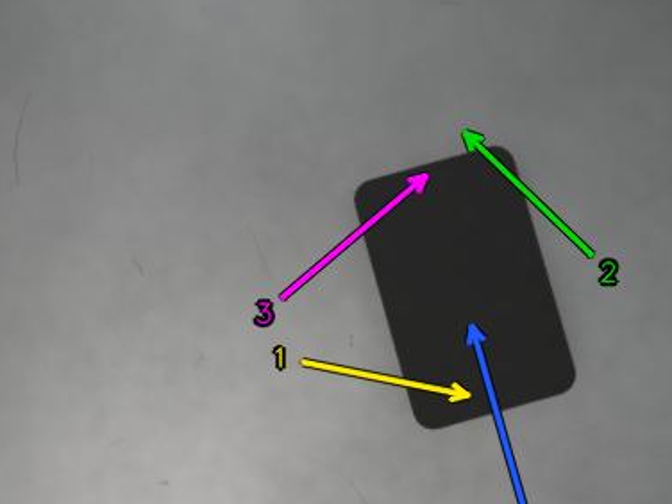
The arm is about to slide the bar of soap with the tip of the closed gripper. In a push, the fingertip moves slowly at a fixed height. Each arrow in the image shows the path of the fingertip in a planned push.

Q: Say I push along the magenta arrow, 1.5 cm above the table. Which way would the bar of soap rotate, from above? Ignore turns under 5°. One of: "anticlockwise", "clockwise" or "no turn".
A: clockwise
